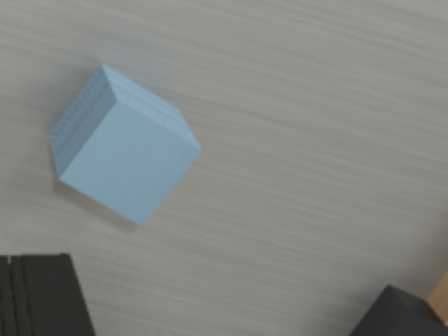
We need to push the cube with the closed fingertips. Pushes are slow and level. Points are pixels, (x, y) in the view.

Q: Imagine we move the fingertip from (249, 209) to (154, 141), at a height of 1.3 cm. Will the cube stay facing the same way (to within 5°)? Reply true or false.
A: false

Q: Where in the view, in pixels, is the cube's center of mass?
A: (120, 142)

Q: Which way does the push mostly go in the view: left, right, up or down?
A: left
